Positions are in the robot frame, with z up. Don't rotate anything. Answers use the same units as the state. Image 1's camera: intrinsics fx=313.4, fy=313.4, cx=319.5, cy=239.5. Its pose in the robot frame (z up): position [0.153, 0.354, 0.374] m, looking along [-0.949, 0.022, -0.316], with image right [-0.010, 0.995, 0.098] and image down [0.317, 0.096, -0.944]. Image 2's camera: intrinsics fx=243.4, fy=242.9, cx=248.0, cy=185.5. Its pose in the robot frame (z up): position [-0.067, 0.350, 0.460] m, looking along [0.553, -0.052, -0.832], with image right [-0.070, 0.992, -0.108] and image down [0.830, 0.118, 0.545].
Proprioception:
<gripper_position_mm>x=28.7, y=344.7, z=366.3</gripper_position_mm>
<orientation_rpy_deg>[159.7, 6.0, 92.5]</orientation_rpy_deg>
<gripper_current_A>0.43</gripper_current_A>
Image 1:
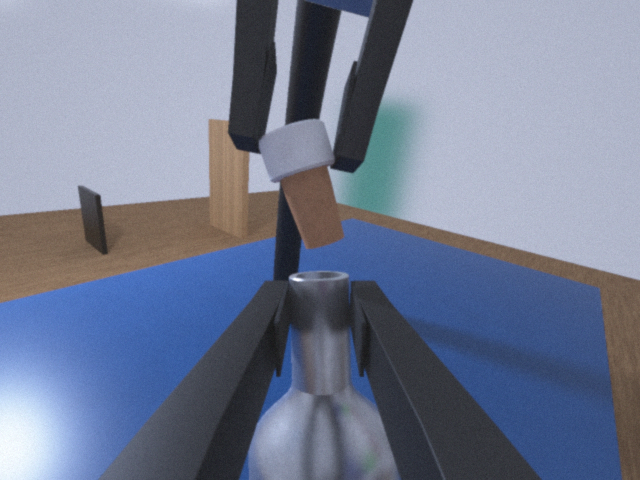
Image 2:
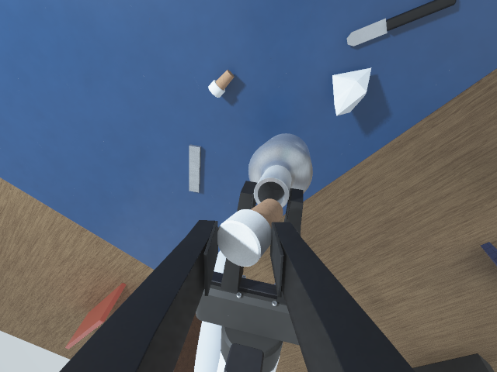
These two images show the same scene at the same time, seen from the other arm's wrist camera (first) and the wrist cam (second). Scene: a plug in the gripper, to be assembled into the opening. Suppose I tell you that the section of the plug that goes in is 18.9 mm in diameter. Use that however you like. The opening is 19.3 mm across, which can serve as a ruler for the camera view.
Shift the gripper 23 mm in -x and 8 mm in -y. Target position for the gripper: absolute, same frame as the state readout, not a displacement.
x=5.7, y=336.7, z=366.3
